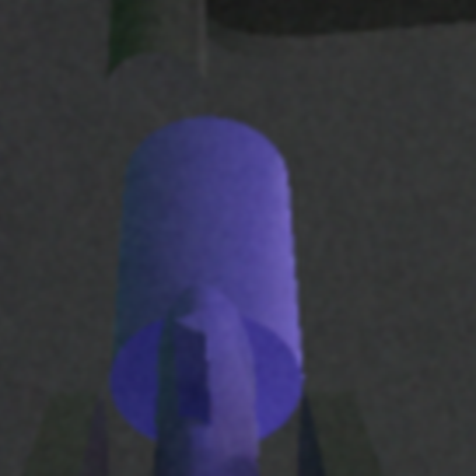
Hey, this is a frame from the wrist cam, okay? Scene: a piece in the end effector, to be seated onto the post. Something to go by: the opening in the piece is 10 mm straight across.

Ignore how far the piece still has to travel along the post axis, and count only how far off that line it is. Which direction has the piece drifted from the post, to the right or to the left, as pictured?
It has drifted to the right.
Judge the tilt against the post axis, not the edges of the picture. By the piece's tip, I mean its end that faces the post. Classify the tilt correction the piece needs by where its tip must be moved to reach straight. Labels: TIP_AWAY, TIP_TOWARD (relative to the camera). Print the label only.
TIP_TOWARD
